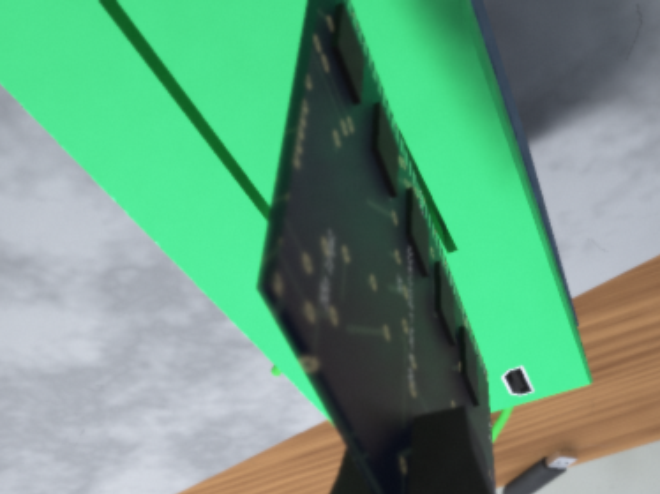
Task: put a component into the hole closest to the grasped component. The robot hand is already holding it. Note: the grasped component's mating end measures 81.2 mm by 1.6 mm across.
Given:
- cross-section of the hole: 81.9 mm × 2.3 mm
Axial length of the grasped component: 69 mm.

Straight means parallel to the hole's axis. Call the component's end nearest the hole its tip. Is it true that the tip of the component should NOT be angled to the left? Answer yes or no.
no

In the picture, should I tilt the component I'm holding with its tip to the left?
Yes

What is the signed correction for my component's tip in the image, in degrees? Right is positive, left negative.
-7°

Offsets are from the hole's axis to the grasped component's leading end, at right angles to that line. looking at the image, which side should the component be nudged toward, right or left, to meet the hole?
left

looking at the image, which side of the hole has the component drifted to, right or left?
right

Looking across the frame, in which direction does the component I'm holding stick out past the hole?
To the right.

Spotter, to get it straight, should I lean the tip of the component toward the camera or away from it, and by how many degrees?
Toward the camera, 16°

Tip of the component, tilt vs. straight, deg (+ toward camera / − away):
-16°

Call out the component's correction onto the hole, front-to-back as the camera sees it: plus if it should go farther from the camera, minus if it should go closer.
+1 mm
